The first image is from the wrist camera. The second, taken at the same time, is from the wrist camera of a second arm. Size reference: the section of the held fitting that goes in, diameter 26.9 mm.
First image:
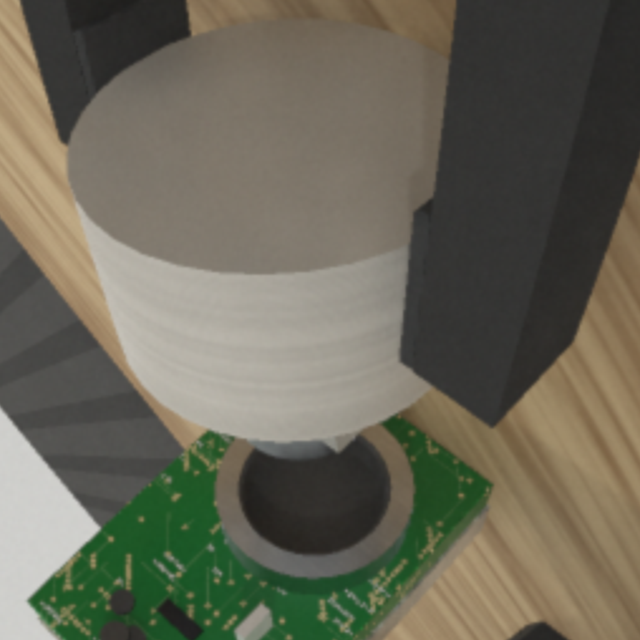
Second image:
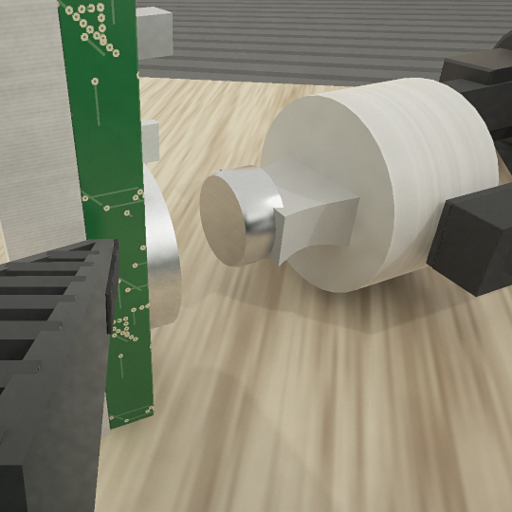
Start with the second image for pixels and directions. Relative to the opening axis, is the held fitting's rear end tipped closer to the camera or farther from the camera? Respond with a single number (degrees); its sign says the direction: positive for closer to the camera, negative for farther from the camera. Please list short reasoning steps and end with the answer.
Tip at [220, 221]
50 mm back along its center line: [365, 185]
If it were straight, that would be at [369, 187]
The difference has a component of 3.2 px farther from the camera
At about 2.37 px/mm, that's 3.2 / 2.37 = 1.4 mm
Its rear end leans asin(1.4 / 50) = 2° that way, so its tip points closer to the camera
Answer: -2
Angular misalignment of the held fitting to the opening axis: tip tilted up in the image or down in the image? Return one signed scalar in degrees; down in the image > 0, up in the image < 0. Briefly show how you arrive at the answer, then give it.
Tip at [220, 221]
50 mm back along its center line: [365, 185]
If it were straight, that would be at [369, 187]
The difference has a component of 3.0 px up in the image
At about 3.29 px/mm, that's 3.0 / 3.29 = 0.9 mm
Its rear end leans asin(0.9 / 50) = 1° that way, so its tip points down in the image
Answer: 1
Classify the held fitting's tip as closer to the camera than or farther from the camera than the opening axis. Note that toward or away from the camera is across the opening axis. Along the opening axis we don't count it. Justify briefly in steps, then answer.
The second image: tip at [220, 221], opening at [147, 242]
The first image: tip at [301, 404], opening at [314, 485]
Let g be the gap along the axis, d the offset away from the second image's camera, and s the offset downward in the second image
s ≈ -0.9 mm
In the second image it looks 21.0 mm out along the axis: 0.96 g - 0.28 d = 21.0
In the first image it looks 15.8 mm out along the axis: 0.48 g + 0.85 d + 0.2 s = 15.8
Solving: g = 23.5 mm, d = 5.5 mm
Answer: Farther
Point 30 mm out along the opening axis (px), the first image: [312, 407]
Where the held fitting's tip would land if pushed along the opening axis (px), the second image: [141, 239]
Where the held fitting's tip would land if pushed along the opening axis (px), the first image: [304, 464]
